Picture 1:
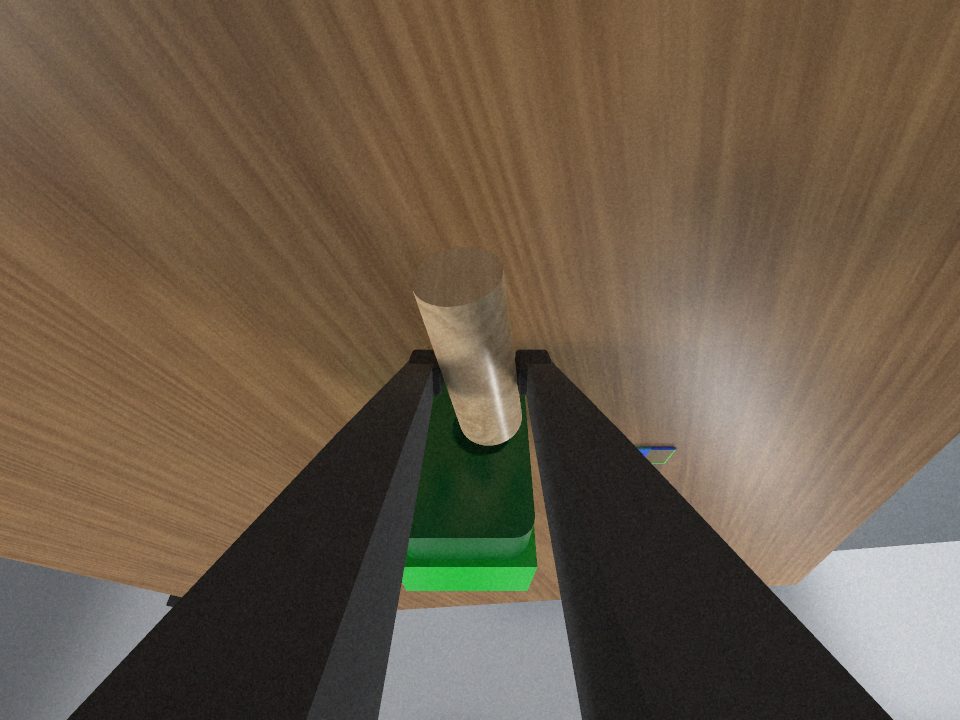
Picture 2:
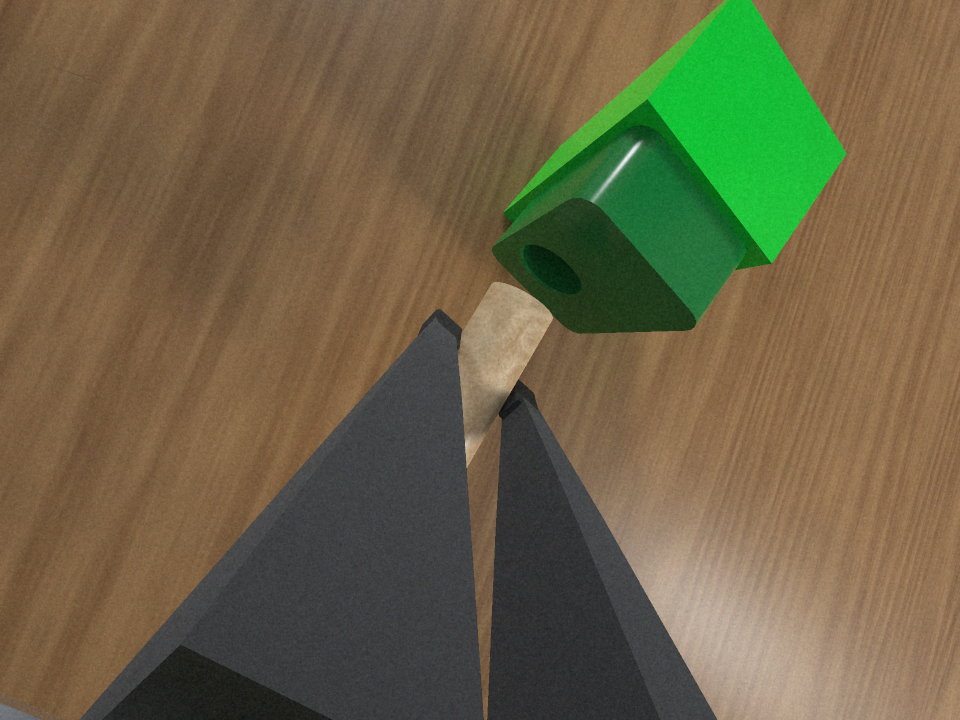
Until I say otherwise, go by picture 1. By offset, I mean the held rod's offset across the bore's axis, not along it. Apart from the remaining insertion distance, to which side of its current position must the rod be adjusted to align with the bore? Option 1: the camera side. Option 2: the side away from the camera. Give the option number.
2

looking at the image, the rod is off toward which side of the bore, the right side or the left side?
the right side

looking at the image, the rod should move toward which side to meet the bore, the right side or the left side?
the left side

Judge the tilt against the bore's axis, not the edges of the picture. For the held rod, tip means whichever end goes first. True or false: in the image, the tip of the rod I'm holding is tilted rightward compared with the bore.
True
